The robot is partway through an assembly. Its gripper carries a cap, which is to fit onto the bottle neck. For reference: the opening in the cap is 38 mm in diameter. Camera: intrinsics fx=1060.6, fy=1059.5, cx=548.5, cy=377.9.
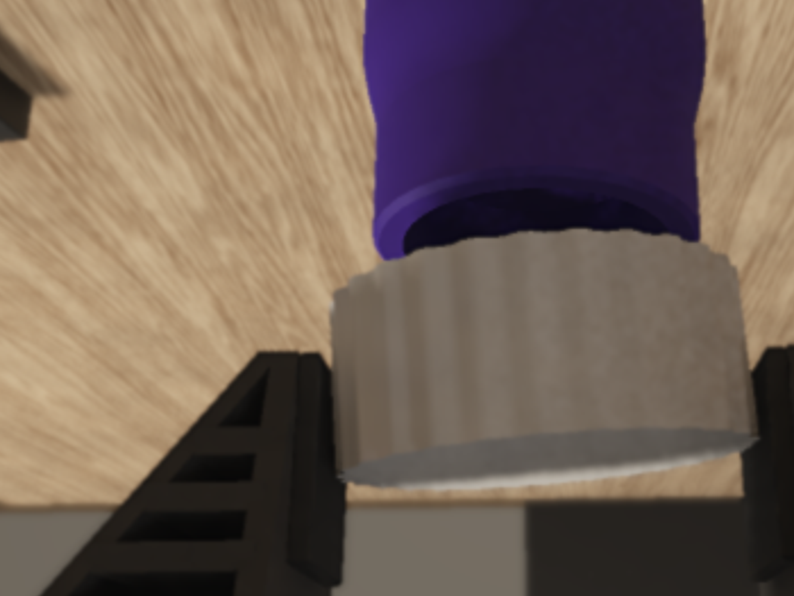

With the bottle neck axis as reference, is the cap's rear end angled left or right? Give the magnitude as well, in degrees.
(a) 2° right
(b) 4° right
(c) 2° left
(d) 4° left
b
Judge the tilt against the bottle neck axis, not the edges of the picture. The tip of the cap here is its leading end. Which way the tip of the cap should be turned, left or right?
It should be turned to the right.
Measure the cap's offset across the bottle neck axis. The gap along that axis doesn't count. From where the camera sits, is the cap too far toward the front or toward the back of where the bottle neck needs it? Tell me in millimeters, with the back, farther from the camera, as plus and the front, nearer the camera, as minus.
-3.2 mm
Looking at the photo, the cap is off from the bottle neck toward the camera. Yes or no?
Yes
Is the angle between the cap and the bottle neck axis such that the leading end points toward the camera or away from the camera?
Toward
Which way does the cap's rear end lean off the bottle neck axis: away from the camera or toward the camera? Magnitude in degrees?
Away, 6°
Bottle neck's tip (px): (537, 250)
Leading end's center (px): (534, 298)
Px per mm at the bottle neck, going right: 8.9
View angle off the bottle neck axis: 66°
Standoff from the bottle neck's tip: 7.1 mm
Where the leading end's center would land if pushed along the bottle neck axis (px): (533, 238)
